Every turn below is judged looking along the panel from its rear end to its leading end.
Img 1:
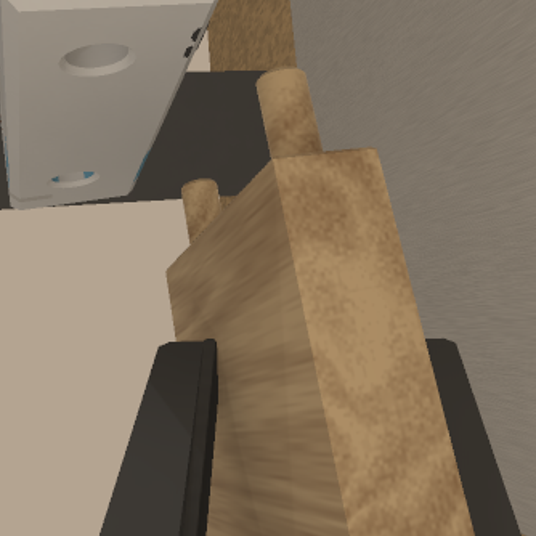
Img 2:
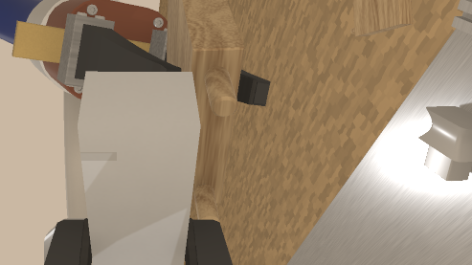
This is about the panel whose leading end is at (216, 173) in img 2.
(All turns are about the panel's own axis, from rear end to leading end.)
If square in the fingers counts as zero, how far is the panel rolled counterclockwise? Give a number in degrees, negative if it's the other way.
-21
